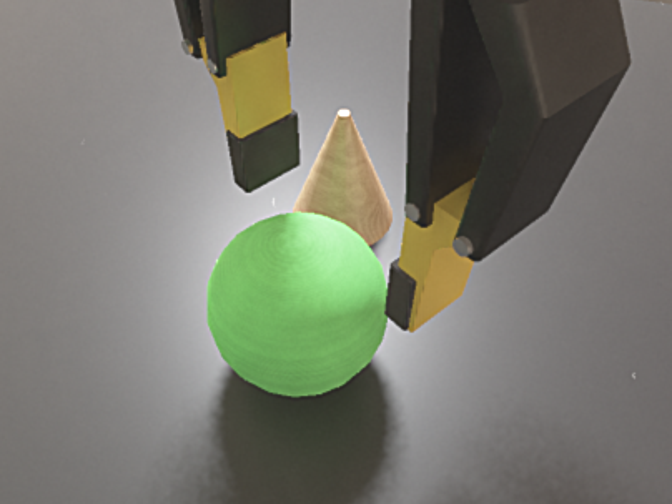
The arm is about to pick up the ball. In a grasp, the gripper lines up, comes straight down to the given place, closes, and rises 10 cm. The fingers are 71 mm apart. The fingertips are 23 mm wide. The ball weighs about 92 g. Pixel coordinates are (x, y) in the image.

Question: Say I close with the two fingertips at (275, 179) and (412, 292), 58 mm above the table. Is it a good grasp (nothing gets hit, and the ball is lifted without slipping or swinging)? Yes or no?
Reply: No
